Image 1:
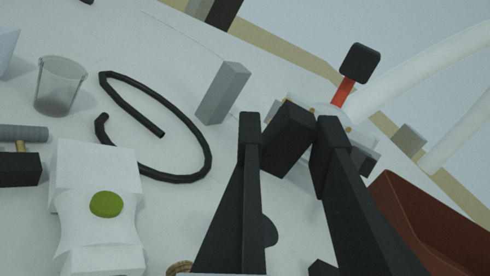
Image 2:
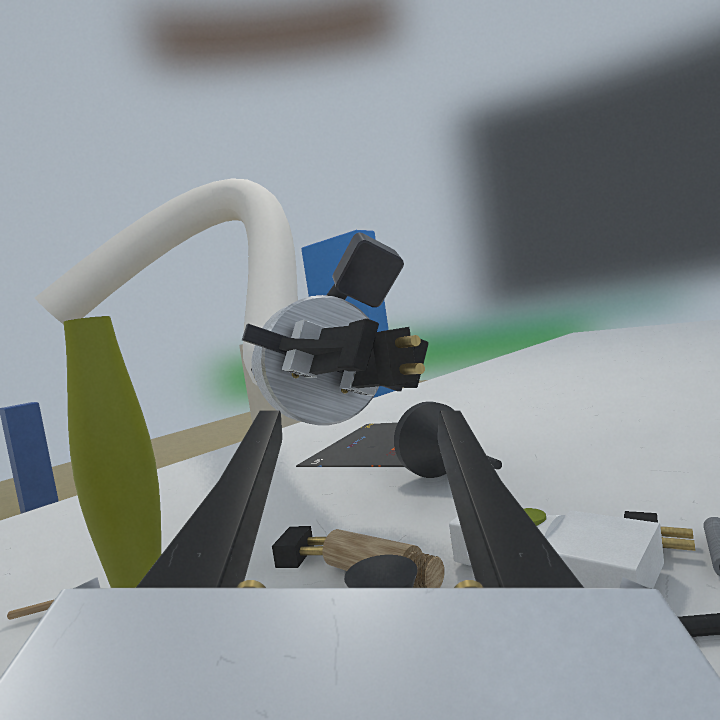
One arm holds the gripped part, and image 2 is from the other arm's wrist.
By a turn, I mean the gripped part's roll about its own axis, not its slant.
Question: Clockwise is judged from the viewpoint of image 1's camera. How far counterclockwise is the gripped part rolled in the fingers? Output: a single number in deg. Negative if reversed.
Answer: -27.0

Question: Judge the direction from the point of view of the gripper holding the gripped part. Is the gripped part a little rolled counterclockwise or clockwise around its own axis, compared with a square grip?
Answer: clockwise

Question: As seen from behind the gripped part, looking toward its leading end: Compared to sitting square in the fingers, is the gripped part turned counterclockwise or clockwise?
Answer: clockwise

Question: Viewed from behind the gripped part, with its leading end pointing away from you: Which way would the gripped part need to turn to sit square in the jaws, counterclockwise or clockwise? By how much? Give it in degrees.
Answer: counterclockwise, 27.0 degrees
